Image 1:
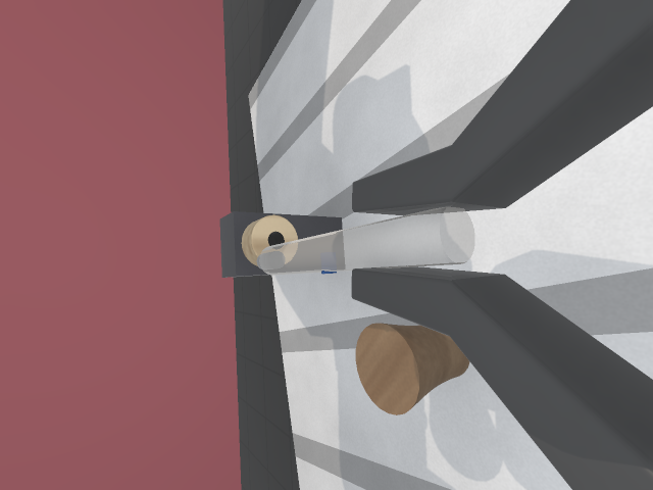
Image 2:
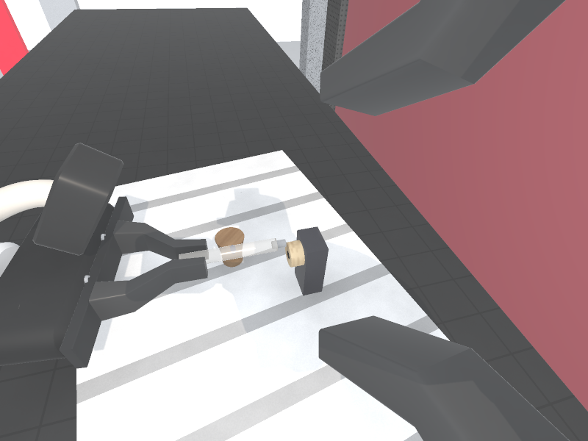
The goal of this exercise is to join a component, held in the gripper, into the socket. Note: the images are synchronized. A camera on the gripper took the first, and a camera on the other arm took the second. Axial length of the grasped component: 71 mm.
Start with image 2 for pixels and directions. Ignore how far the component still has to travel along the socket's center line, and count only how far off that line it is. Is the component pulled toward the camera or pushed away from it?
pushed
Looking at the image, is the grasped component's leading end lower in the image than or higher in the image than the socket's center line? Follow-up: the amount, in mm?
Higher, 8.6 mm
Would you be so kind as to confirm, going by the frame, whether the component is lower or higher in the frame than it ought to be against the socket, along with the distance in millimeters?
Higher, 8.6 mm
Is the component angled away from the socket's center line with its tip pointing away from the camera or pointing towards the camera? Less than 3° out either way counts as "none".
none
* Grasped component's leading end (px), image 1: [264, 261]
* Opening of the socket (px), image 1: [276, 240]
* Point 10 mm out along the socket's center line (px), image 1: [290, 236]
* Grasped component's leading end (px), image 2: [285, 242]
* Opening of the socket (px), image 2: [288, 254]
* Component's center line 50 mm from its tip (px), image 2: [212, 255]
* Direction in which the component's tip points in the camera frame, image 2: [0.96, -0.16, 0.22]
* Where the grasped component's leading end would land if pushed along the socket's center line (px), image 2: [285, 242]
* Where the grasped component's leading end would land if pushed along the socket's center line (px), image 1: [264, 261]
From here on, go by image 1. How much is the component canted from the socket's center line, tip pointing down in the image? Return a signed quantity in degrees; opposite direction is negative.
-1
